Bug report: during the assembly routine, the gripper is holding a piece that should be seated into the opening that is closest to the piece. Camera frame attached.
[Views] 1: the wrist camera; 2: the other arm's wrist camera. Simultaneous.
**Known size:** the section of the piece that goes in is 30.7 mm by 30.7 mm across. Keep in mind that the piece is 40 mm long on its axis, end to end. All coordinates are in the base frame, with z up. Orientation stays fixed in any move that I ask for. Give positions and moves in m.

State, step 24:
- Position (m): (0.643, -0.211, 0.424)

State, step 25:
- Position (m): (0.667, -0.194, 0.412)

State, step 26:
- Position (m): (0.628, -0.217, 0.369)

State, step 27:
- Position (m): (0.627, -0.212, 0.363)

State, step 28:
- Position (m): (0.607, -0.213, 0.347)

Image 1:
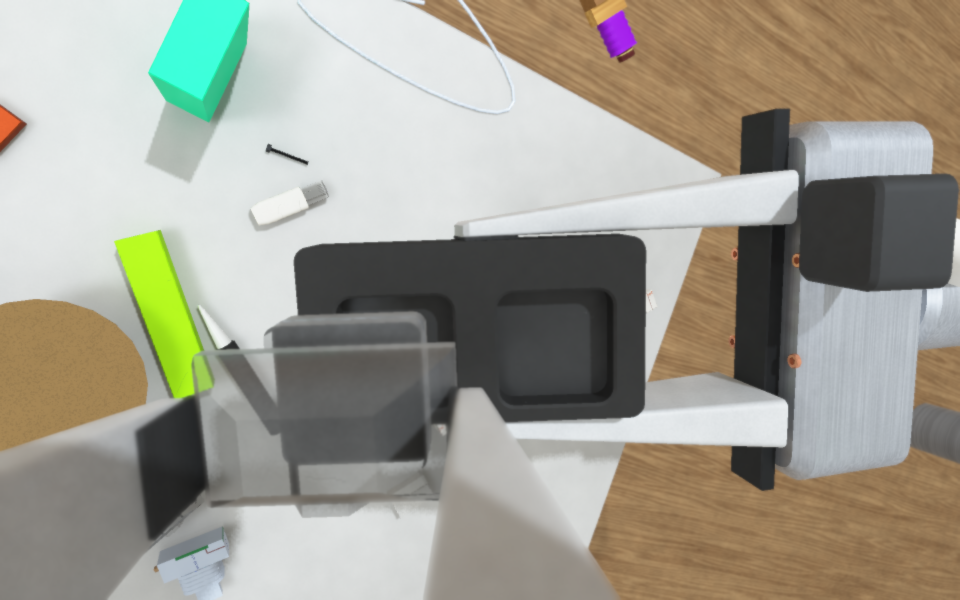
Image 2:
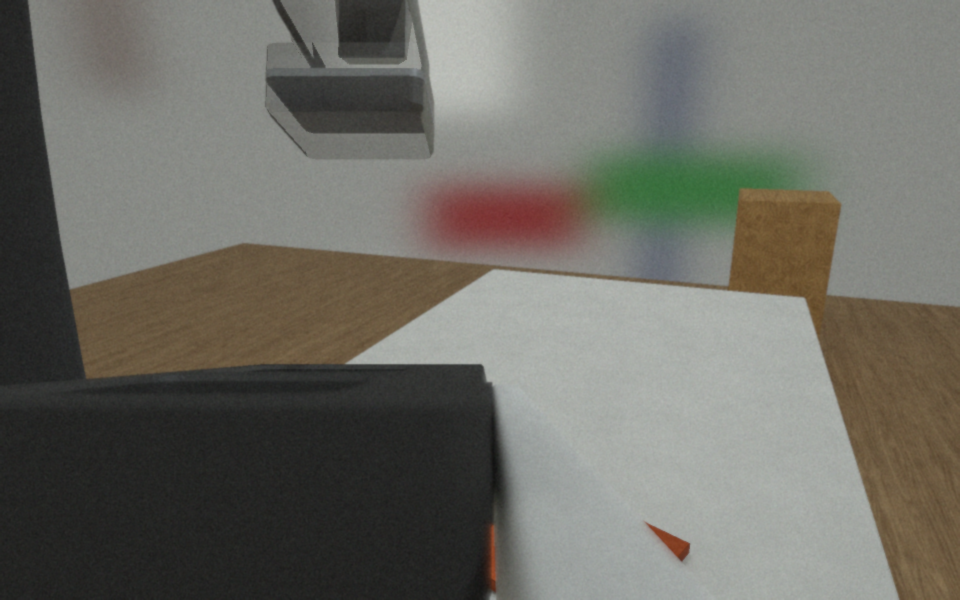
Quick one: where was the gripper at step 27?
(0.627, -0.212, 0.363)
